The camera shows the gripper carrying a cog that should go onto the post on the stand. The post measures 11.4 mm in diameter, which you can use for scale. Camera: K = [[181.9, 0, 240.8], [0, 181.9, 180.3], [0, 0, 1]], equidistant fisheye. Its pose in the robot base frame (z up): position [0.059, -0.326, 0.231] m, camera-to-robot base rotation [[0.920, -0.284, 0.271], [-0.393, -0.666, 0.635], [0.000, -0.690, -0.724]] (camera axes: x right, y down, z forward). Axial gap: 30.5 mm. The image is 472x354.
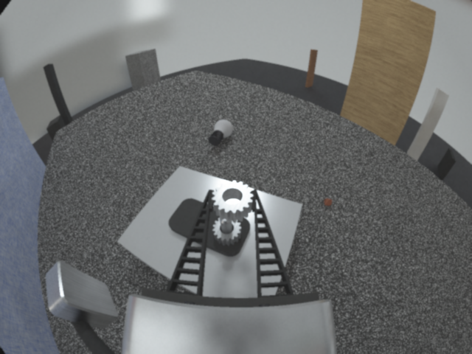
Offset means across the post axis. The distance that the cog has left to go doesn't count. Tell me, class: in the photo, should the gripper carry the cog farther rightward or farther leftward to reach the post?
It should carry it farther leftward.

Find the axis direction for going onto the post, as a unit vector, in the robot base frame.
[0.00, 0.00, -1.00]

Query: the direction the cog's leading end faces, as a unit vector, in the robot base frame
[0.00, 0.00, -1.00]

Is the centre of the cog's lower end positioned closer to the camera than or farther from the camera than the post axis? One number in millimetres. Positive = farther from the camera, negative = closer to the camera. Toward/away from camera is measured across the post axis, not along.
-10.1

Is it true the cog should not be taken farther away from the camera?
No

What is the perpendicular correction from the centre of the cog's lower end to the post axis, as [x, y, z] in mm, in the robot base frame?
[-4.2, 11.7, 0.0]

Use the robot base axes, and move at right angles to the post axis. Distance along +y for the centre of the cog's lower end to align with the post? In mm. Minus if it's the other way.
11.7

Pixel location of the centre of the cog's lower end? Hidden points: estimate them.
(233, 206)

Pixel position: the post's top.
(225, 217)

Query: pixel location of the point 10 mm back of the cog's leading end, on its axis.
(232, 198)

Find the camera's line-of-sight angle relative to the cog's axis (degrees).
36°

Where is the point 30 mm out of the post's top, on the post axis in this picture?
(222, 197)

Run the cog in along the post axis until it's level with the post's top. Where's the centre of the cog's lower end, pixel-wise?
(234, 226)
